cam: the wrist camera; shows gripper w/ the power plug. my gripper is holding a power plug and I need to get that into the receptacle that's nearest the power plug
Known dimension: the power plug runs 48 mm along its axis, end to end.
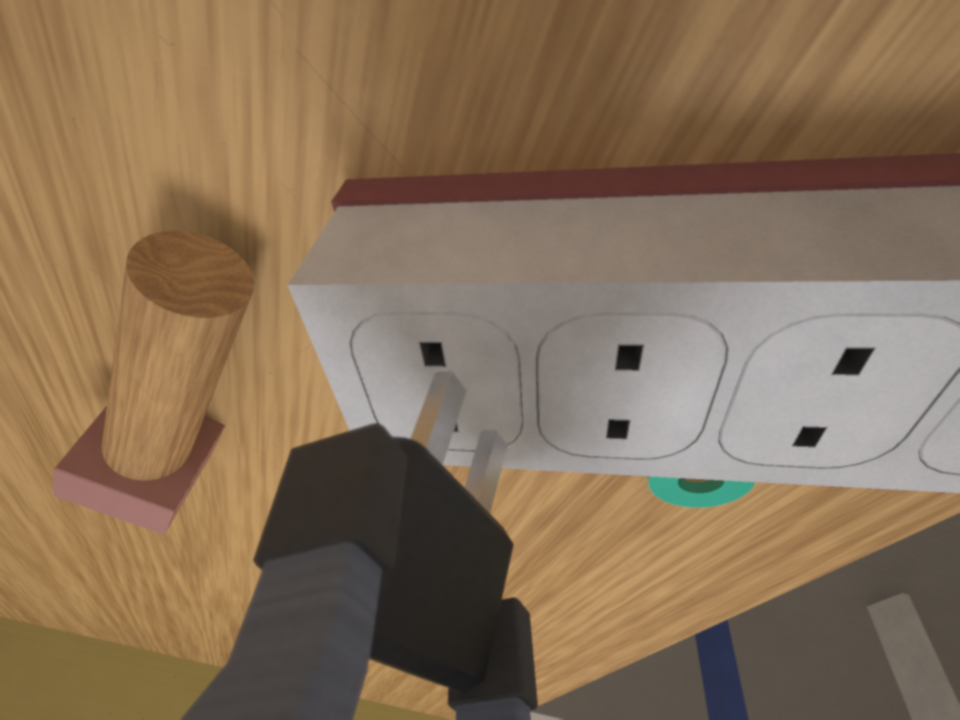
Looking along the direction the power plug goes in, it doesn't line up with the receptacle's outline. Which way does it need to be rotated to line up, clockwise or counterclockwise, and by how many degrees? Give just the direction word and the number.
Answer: clockwise 17

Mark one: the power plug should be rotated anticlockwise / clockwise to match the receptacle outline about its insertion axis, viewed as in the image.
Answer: clockwise

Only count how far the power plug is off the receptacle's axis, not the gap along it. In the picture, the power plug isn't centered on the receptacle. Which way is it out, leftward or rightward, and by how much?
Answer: Rightward, 8.0 mm

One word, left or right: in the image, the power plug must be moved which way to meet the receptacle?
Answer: left

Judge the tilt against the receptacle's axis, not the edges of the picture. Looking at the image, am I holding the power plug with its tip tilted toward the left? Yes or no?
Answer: No

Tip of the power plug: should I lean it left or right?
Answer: Left.

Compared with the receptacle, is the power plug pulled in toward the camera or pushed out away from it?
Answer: Pulled in

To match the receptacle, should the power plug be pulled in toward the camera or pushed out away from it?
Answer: Pushed out

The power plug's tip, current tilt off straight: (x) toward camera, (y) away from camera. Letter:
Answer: x

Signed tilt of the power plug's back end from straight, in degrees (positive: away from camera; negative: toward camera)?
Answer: +12°

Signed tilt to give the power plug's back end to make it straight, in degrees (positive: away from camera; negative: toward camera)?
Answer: -12°
